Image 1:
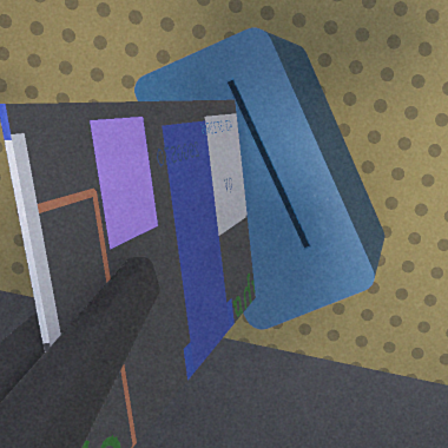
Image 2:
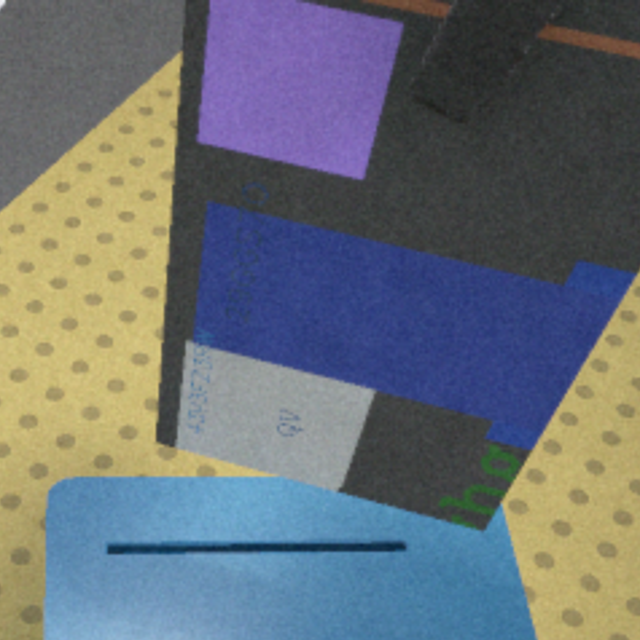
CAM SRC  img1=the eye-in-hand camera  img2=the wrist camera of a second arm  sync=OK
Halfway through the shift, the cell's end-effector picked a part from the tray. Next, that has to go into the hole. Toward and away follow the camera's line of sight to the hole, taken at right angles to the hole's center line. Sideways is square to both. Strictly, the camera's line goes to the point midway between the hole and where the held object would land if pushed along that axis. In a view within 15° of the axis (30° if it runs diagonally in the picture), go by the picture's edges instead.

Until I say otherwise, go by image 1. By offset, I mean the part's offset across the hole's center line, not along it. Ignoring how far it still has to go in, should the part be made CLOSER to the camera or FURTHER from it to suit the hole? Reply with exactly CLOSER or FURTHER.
CLOSER

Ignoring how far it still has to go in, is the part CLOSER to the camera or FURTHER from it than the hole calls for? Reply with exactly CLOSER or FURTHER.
FURTHER

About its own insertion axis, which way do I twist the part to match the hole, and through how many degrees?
Counterclockwise, through 20 degrees.

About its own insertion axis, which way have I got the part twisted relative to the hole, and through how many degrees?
Clockwise, through 20 degrees.

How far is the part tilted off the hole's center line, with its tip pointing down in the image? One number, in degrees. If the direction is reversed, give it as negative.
0

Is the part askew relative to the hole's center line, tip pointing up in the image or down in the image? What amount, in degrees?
0°
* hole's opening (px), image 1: (269, 166)
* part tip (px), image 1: (244, 202)
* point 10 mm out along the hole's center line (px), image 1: (260, 170)
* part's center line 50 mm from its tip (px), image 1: (164, 249)
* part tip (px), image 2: (316, 484)
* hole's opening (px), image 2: (257, 546)
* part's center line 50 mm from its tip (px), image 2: (402, 206)
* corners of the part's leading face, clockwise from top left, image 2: (164, 441), (475, 525), (474, 530), (163, 445)
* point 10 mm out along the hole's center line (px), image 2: (265, 513)
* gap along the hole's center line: 22.7 mm
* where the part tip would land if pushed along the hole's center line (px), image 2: (292, 564)
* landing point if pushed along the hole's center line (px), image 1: (266, 189)
